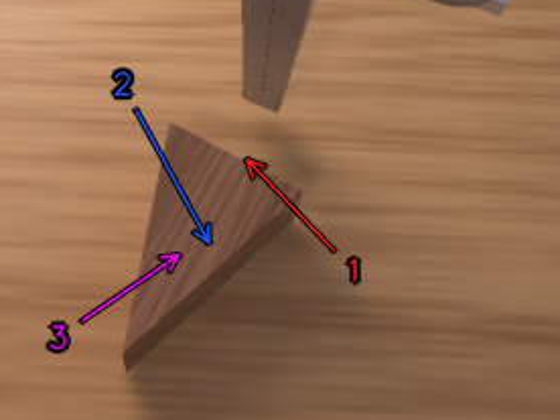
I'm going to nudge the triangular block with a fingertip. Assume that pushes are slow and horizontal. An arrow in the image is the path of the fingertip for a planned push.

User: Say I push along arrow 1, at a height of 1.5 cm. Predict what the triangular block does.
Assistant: It slides, and turns counterclockwise by about 40° (seen from above).
